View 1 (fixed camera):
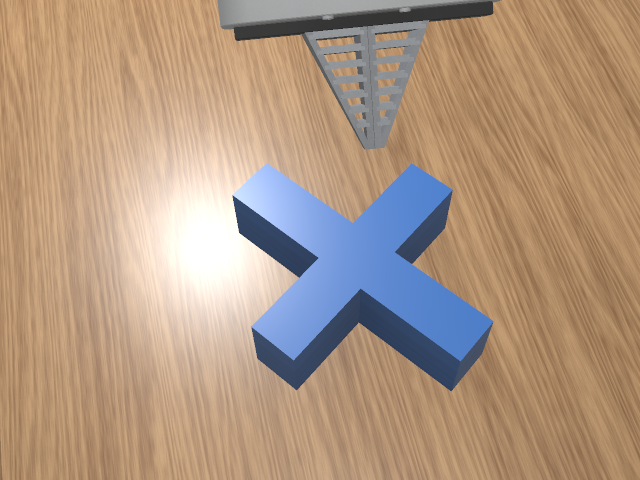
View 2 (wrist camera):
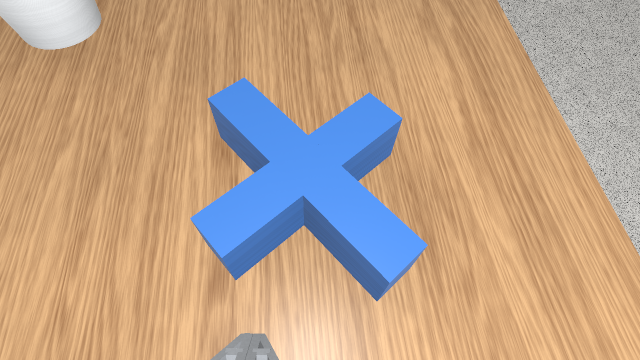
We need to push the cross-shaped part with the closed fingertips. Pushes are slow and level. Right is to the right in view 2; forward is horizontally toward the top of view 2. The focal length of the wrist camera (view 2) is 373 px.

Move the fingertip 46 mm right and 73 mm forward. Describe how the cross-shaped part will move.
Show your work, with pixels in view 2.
The push goes from [253, 342] to [362, 180].
In view 2, it goes mostly up.
The center of mass is at [305, 181]. Projected to the push's height, it's at [306, 187].
The push's line passes right of the center of mass.
Pushing up, right of the center of mass, turns it counterclockwise.
Answer: It slides, and turns counterclockwise by about 35° (seen from above).

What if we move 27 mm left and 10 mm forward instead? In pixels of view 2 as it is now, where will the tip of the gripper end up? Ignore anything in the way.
[187, 314]

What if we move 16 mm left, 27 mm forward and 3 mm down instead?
[221, 273]

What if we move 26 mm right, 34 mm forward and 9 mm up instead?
[321, 251]

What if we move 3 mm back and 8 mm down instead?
[255, 352]
